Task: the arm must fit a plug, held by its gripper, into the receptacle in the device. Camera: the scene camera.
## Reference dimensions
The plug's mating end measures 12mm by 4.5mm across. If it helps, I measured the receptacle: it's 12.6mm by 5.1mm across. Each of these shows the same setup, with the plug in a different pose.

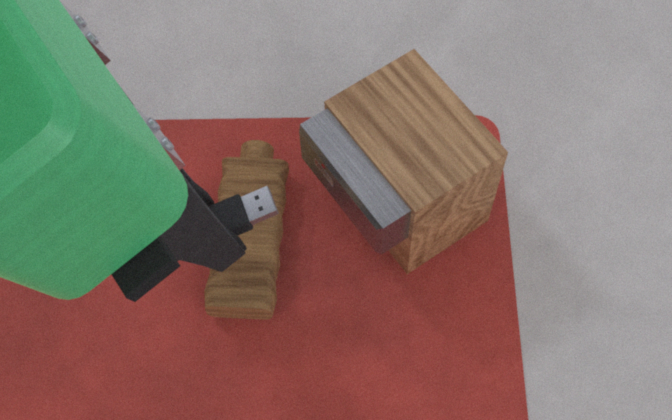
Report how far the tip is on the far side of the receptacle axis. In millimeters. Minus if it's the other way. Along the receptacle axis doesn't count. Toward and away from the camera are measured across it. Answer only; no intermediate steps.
-2.8
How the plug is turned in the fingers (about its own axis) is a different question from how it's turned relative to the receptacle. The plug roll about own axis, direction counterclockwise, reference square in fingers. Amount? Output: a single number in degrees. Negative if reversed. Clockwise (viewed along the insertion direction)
2
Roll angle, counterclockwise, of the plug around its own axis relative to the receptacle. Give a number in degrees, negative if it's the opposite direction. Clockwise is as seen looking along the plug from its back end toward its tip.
0
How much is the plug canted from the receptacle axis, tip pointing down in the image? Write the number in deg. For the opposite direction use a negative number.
8
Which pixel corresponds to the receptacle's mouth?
(323, 172)
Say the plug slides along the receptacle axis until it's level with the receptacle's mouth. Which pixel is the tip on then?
(323, 168)
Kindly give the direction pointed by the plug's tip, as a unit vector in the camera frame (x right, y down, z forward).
[0.92, -0.39, -0.04]

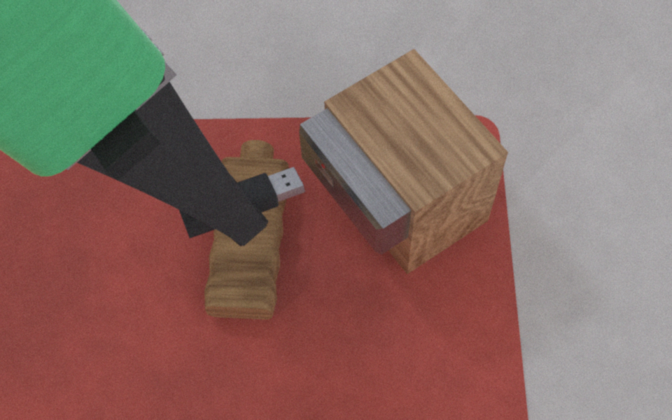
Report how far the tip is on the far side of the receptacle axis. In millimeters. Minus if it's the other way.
1.0
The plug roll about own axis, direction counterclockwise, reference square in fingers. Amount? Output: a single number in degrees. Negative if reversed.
4
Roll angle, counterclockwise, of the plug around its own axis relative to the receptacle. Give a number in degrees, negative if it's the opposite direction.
16
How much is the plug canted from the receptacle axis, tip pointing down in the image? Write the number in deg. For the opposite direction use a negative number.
11
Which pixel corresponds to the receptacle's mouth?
(323, 172)
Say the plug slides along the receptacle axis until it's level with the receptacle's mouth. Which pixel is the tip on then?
(319, 166)
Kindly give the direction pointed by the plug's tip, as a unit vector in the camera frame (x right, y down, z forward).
[0.92, -0.34, 0.17]

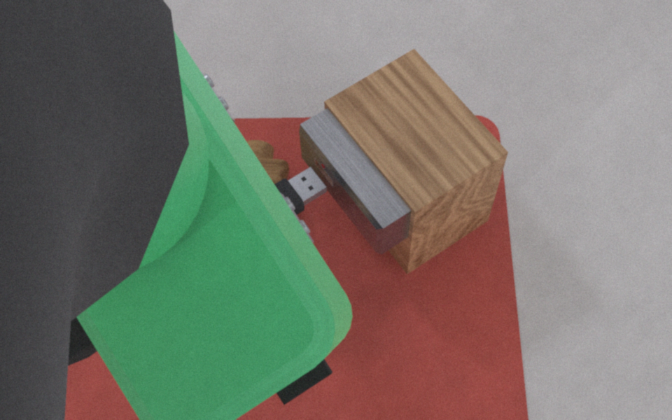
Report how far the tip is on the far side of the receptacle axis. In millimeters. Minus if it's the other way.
2.3
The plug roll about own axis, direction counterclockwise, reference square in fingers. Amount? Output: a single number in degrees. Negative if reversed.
18
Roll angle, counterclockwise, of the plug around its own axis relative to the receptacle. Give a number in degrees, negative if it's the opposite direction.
1
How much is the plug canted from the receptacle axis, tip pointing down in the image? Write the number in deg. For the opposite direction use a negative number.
0
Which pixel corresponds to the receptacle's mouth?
(323, 172)
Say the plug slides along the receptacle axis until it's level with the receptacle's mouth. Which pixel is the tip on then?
(324, 175)
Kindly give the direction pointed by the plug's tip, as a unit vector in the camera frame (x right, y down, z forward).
[0.82, -0.52, 0.24]

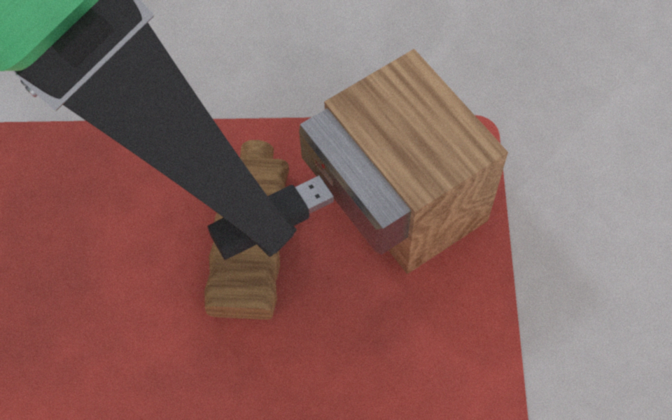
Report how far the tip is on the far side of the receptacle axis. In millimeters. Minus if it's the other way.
-3.7
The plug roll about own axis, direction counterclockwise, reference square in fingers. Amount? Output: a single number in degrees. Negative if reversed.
-30
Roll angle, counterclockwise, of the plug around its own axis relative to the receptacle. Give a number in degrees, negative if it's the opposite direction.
3
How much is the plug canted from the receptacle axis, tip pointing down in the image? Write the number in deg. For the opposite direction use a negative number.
5
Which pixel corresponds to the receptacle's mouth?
(323, 172)
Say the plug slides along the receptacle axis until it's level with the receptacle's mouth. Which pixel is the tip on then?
(333, 184)
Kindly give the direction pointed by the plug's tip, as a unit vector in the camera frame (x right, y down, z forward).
[0.87, -0.43, 0.24]
